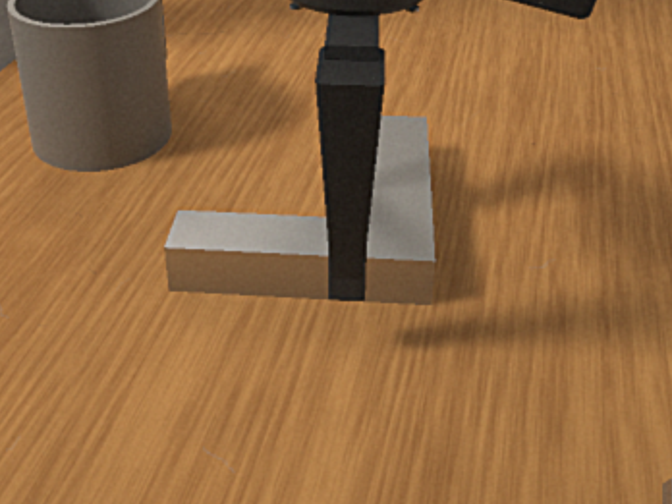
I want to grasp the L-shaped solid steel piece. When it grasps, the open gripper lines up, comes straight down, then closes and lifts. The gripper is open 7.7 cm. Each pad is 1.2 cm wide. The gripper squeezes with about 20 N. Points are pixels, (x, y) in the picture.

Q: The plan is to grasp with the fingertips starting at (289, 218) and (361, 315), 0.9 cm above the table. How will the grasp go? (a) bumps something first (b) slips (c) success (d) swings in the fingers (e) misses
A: d
